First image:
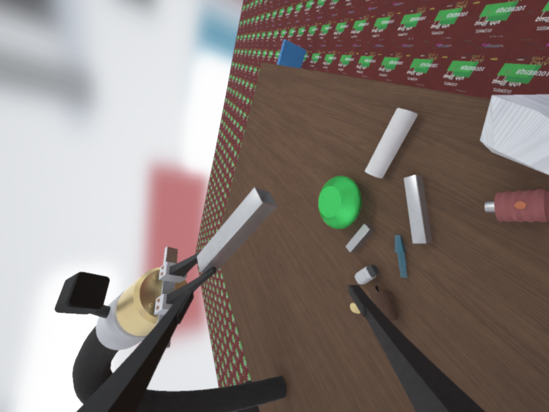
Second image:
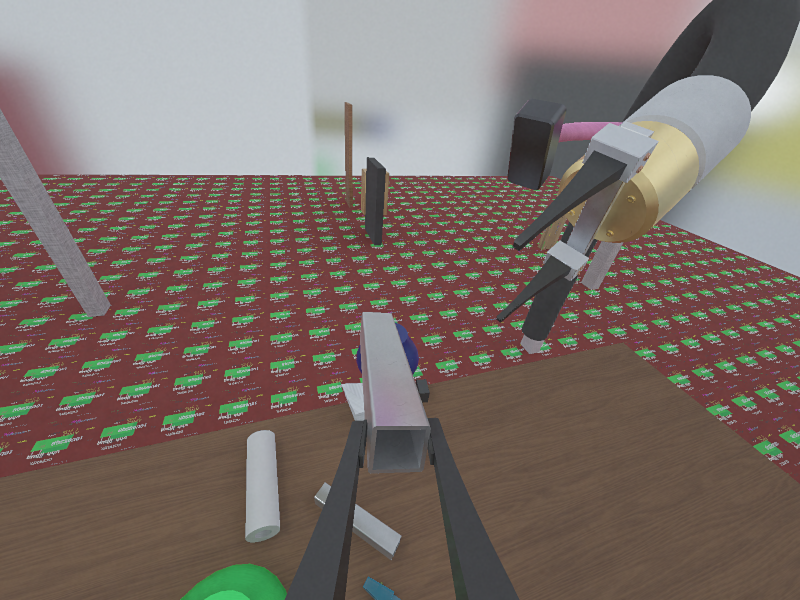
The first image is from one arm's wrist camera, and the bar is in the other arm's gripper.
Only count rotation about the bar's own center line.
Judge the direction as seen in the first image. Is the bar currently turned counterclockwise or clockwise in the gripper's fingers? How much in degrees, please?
Counterclockwise, 8°
